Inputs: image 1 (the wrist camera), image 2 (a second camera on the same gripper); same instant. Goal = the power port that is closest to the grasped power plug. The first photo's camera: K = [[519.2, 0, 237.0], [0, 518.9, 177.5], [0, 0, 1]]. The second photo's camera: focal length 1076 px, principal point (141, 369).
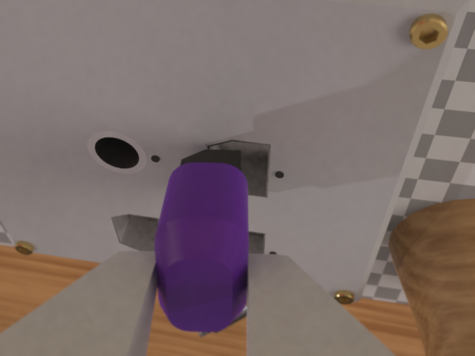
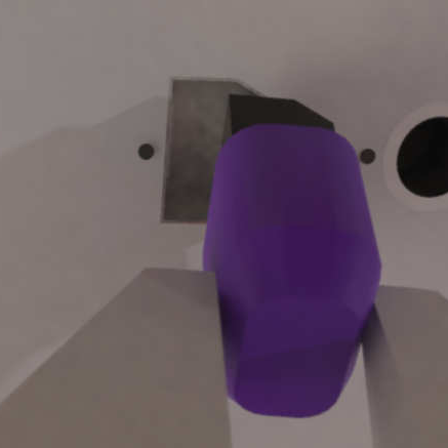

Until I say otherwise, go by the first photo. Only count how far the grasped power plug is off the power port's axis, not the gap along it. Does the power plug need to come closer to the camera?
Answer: Yes.

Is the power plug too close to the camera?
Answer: No.

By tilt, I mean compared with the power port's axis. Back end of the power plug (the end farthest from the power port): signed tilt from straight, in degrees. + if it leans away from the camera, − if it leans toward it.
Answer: -21°

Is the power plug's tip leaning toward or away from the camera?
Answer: It's leaning away from the camera.

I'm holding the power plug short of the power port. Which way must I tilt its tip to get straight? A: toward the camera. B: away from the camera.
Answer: A

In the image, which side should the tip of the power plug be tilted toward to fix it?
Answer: Right

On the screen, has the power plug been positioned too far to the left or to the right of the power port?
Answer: It has been positioned too far to the left.

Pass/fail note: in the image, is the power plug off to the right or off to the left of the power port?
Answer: Off to the left
